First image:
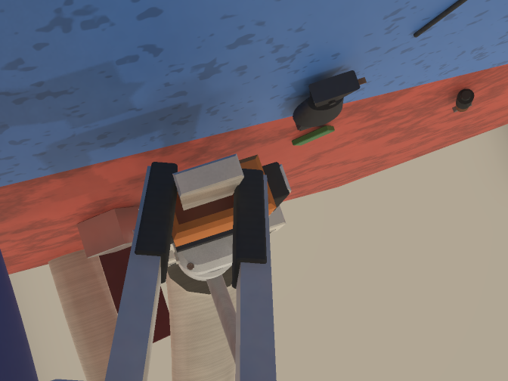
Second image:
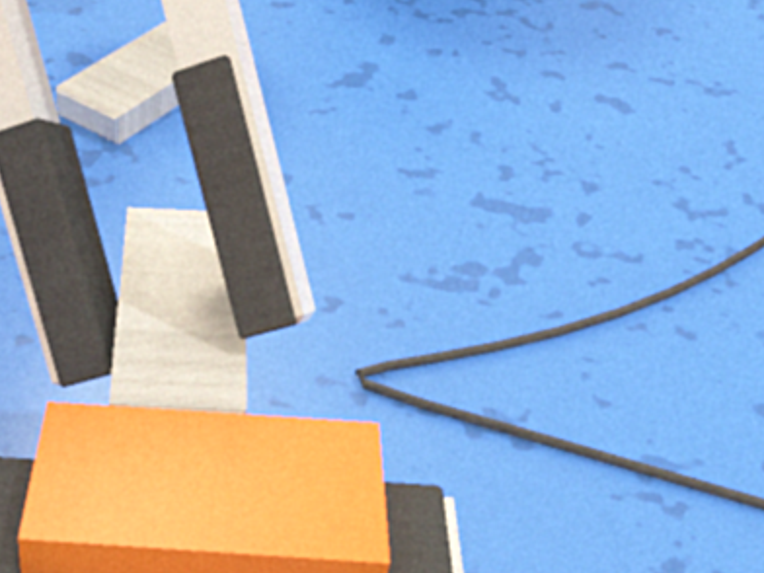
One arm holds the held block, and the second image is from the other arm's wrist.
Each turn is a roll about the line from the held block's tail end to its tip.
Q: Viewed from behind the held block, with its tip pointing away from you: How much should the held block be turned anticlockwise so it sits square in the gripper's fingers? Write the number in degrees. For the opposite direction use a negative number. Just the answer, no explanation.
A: -22
